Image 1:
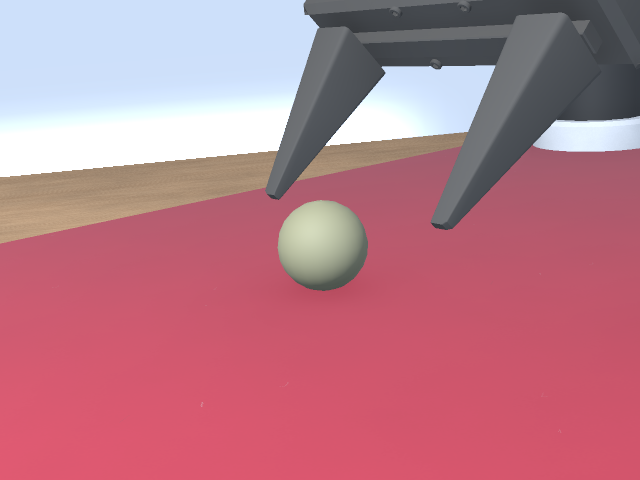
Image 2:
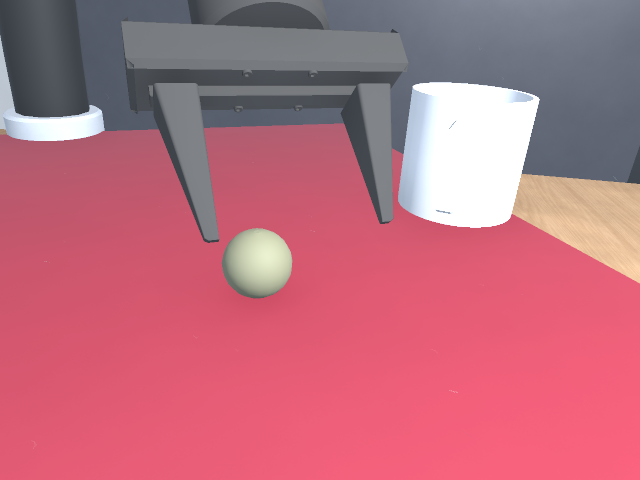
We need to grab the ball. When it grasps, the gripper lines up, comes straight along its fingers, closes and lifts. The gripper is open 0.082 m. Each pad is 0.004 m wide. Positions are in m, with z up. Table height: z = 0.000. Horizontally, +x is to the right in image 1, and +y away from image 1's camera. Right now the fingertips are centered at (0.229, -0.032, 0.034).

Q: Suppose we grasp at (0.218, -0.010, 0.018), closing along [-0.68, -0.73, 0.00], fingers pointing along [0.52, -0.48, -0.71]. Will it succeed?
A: Yes
